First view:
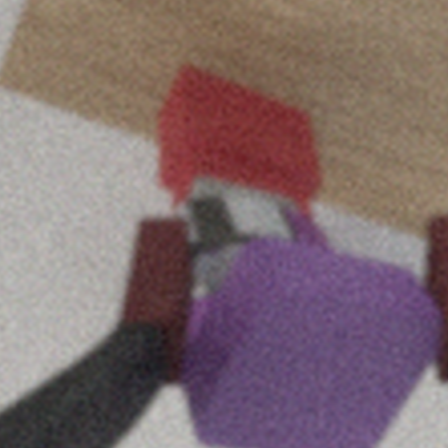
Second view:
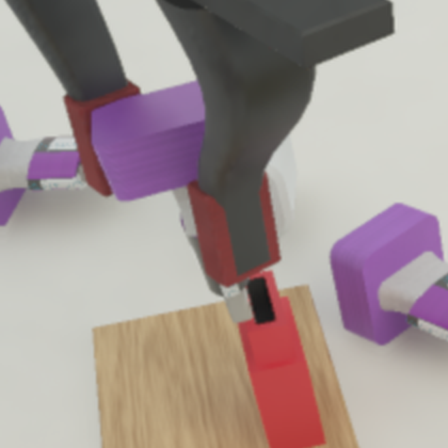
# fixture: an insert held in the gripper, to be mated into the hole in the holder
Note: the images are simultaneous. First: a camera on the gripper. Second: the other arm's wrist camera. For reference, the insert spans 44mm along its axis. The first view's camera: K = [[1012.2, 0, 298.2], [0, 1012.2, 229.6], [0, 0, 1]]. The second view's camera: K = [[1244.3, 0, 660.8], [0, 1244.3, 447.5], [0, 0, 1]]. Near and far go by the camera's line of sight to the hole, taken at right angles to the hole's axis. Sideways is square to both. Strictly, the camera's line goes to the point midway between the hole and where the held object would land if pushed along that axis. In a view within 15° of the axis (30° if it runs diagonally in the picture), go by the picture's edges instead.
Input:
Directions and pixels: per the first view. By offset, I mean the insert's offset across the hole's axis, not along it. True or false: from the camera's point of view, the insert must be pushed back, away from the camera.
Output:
True
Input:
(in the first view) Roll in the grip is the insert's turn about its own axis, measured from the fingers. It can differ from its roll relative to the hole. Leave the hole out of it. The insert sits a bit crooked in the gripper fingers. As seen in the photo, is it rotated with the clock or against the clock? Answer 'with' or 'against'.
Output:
with
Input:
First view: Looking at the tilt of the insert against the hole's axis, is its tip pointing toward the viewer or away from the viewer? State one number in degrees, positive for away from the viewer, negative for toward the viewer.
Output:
0.3
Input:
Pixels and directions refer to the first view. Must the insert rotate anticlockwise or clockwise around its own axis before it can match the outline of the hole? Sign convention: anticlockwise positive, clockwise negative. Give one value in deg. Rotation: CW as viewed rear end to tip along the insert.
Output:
-0.8
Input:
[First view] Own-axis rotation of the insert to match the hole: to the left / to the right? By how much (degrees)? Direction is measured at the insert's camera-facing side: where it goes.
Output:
0.8° right
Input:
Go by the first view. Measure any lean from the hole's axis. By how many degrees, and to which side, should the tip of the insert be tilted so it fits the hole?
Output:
10.7° to the right
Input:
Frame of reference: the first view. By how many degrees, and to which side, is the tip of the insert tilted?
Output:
10.7° to the left
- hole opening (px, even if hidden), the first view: (244, 216)
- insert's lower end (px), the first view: (241, 197)
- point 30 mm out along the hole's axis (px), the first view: (256, 341)
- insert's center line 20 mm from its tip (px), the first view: (274, 272)
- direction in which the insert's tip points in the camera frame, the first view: [-0.28, -0.58, 0.76]
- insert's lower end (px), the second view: (239, 304)
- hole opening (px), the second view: (260, 300)
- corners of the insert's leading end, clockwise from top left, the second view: (226, 291), (245, 285), (253, 318), (233, 324)
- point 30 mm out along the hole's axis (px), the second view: (228, 178)
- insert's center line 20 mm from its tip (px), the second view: (206, 220)
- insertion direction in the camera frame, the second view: [0.00, 0.74, 0.67]
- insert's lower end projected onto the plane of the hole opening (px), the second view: (241, 310)
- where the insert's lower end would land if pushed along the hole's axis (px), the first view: (241, 191)
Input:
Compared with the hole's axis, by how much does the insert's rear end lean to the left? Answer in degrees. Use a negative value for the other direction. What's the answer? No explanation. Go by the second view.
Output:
5.5
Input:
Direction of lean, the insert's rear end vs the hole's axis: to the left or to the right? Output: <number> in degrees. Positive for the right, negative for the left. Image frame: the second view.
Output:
-5.5
